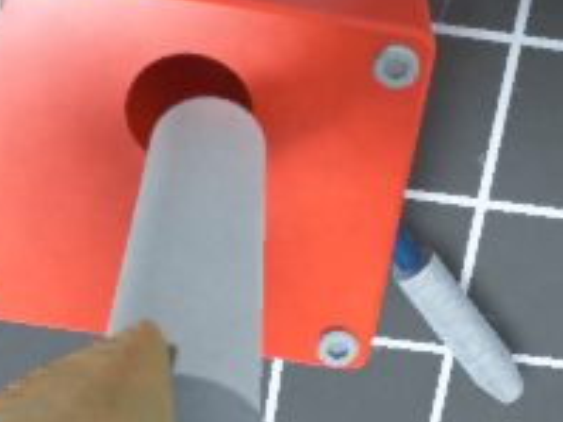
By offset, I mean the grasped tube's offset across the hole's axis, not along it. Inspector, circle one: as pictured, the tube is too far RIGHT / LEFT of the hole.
Right
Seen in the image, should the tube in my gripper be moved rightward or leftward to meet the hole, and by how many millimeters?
Leftward, 4.0 mm
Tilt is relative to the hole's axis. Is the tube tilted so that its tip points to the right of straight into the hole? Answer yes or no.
no
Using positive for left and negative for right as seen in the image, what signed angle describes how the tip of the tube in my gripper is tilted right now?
3°
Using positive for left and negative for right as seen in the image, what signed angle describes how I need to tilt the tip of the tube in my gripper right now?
-3°
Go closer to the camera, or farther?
Closer.
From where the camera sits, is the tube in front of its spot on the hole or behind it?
behind
